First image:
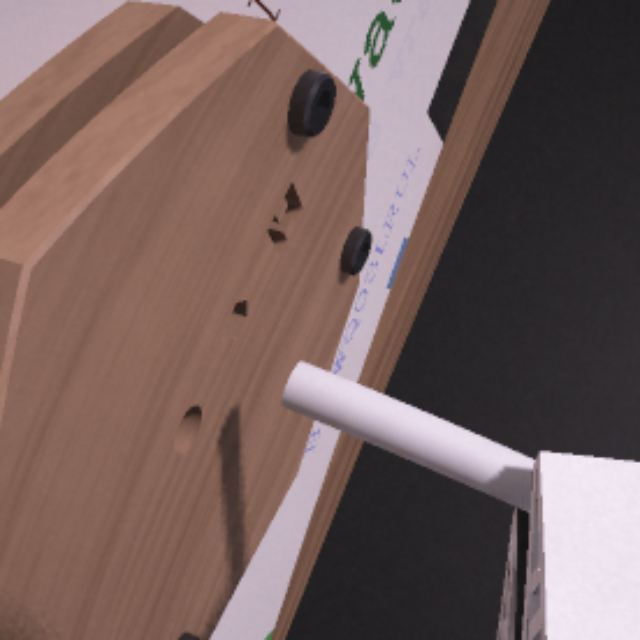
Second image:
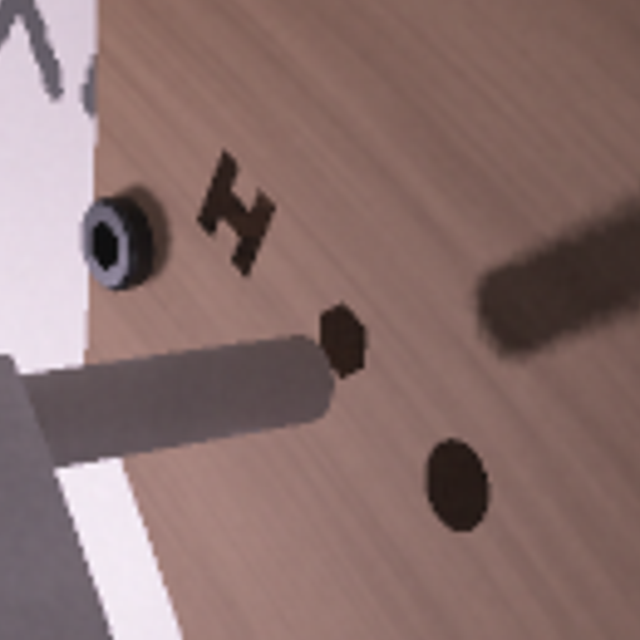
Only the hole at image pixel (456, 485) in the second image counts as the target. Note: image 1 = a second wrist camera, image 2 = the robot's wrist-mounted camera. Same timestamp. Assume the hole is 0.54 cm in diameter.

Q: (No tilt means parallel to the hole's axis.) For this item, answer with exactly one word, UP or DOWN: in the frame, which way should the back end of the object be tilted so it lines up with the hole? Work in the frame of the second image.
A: DOWN

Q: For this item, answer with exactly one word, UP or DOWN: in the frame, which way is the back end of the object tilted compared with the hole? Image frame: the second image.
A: UP
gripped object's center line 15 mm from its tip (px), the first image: (432,442)
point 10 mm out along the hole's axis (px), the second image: (337,519)
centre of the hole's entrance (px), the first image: (188,430)

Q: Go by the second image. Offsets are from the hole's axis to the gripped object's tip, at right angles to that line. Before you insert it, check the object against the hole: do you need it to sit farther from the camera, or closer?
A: Closer

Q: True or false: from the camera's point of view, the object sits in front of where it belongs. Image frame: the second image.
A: False
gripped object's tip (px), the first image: (292,383)
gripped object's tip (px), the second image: (303,378)
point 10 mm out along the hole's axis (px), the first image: (278,466)
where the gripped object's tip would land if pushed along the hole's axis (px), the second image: (390,359)
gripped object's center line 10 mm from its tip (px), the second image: (178,399)

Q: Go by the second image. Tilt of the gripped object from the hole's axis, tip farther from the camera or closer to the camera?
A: farther

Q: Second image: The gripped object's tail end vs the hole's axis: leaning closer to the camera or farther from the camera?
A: closer
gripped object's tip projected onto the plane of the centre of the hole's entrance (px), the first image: (227,360)
